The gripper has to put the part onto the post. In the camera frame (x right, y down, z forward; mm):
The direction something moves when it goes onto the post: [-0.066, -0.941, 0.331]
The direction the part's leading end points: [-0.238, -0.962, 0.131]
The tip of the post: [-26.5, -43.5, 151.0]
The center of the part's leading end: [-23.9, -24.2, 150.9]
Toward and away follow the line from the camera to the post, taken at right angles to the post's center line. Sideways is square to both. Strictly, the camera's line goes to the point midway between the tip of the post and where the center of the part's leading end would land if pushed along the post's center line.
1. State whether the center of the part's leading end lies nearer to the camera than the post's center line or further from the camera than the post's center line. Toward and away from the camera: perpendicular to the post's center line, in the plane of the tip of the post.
further
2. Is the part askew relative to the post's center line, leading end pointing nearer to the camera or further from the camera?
nearer
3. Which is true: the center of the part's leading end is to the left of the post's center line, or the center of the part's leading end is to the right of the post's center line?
right
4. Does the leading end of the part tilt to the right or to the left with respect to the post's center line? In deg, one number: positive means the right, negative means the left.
-12
